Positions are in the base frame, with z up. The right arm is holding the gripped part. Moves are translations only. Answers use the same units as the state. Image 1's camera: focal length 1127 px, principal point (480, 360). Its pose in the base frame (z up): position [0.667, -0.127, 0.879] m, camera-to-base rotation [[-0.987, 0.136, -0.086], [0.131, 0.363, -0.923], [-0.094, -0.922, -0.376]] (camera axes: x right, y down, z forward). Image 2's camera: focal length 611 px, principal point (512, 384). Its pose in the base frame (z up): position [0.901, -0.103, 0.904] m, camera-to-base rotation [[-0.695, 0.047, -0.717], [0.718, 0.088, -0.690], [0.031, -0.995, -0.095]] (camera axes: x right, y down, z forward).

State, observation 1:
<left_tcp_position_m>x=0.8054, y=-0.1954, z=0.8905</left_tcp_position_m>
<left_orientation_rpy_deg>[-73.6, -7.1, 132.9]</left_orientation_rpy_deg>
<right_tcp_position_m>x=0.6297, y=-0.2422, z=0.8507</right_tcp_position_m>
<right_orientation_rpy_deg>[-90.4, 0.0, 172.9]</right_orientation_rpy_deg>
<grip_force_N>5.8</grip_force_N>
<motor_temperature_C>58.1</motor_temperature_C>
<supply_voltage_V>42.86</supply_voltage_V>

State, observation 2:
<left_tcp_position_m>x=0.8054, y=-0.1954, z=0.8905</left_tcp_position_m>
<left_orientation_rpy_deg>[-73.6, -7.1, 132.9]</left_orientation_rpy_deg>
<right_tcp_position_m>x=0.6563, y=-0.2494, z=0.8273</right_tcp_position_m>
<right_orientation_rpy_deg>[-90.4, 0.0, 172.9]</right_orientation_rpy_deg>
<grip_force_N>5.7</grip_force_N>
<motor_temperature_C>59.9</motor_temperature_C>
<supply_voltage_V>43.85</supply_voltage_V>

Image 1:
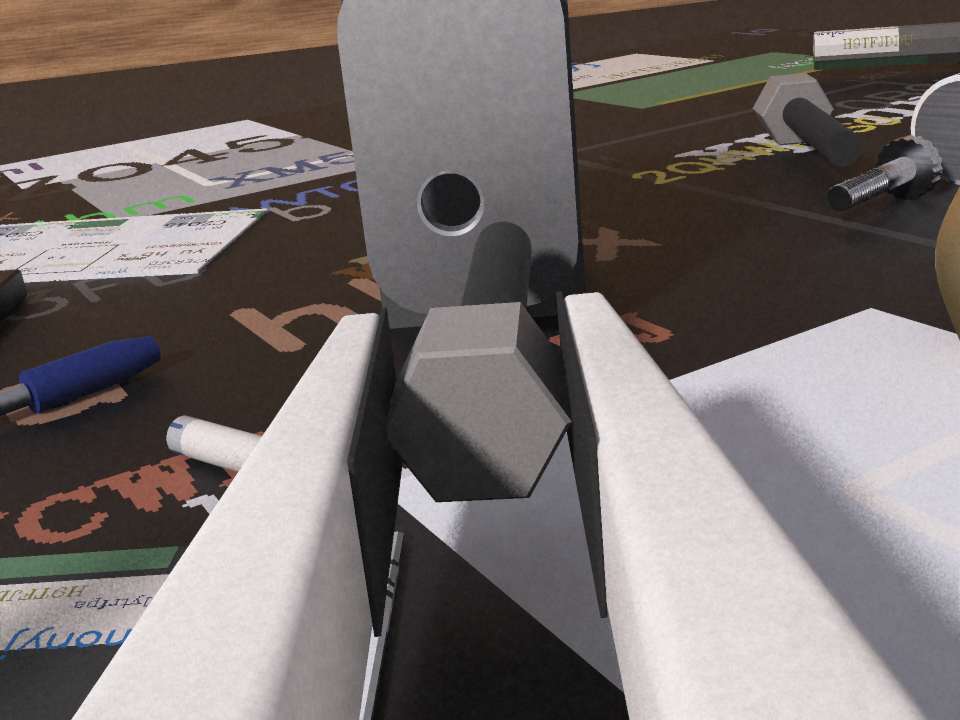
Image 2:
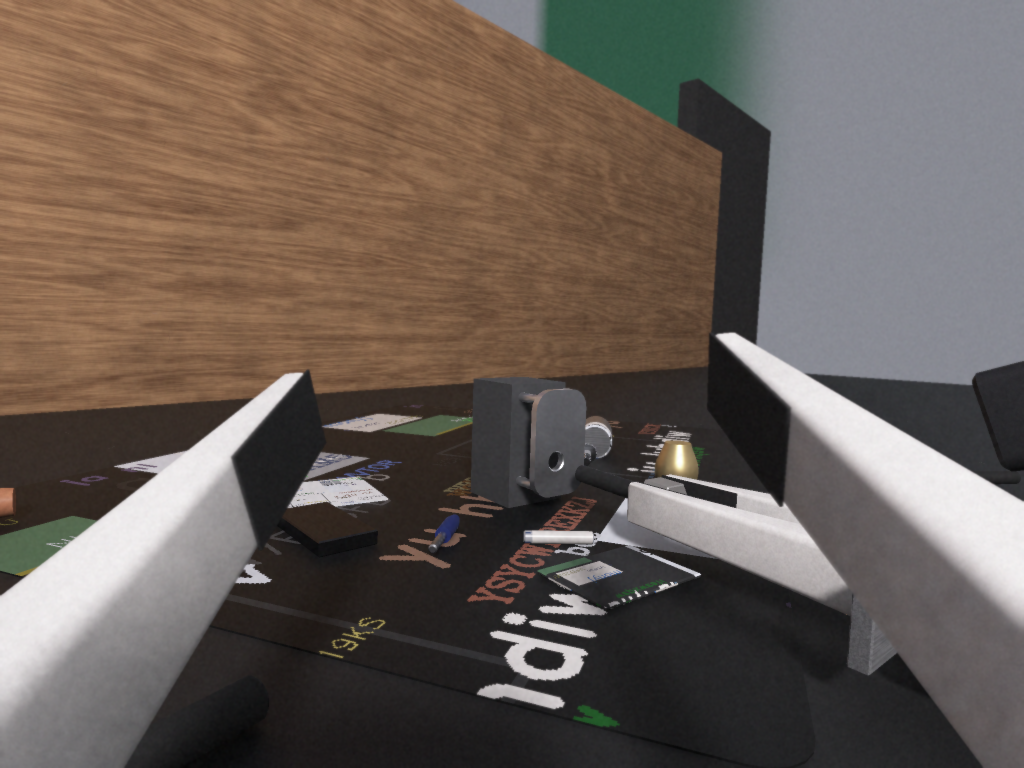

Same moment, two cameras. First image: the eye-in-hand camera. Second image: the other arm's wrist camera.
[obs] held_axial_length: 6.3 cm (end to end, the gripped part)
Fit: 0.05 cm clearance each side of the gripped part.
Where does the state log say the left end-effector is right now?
x=0.8054, y=-0.1954, z=0.8905
